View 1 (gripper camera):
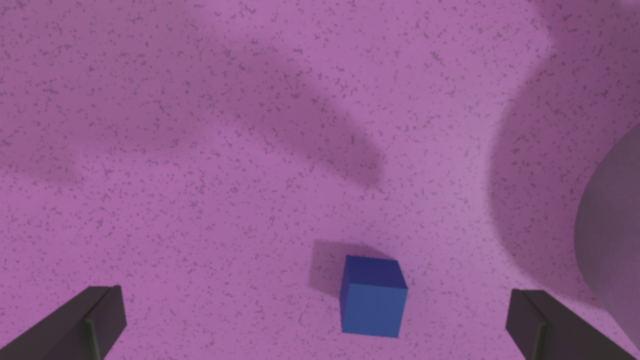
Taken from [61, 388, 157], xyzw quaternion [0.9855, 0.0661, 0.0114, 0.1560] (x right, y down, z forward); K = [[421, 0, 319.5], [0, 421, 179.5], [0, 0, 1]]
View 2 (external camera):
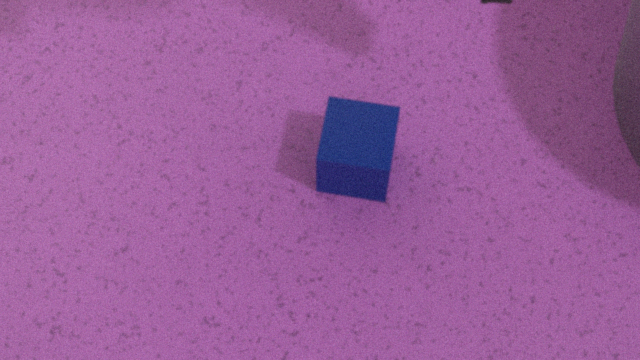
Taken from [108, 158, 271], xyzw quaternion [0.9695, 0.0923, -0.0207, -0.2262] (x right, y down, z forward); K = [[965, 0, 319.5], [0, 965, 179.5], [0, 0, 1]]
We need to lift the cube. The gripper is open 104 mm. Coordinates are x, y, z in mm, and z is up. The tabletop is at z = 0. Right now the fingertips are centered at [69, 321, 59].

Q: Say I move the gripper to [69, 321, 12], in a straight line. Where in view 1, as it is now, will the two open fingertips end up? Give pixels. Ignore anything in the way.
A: [179, 231] and [455, 234]

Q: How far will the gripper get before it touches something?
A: All the way

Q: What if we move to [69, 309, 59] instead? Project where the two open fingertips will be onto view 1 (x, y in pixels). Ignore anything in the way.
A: [125, 341] and [495, 344]

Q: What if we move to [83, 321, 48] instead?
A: [187, 289] and [538, 292]

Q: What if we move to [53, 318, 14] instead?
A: [133, 234] and [412, 236]

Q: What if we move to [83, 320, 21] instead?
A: [208, 250] and [499, 252]

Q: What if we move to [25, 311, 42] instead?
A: [5, 282] and [338, 285]
